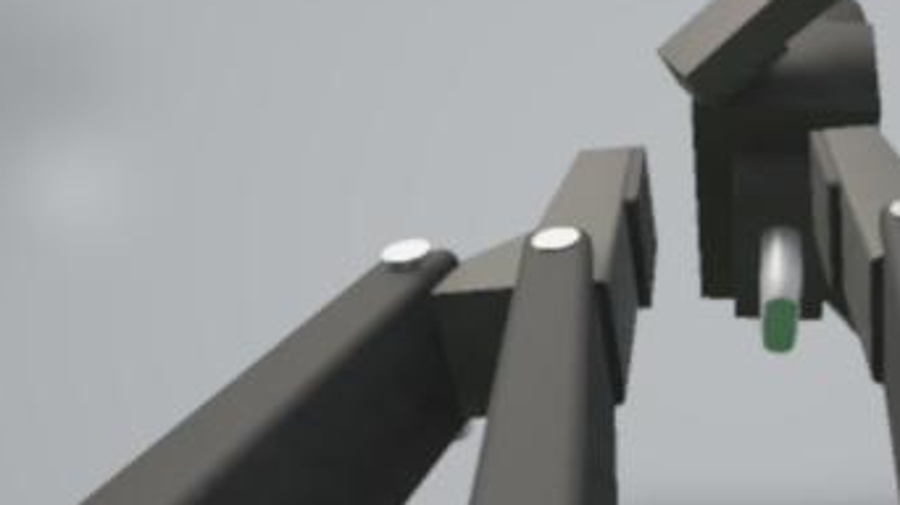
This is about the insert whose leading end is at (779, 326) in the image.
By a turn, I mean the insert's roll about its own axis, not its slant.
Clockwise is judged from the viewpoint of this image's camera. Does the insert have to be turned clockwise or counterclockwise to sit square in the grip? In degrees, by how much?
27° counterclockwise

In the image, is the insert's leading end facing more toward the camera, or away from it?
toward

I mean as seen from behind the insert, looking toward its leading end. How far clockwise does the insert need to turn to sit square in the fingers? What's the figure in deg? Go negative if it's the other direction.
27

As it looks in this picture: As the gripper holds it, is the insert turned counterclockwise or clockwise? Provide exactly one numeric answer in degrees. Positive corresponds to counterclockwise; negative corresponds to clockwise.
-27
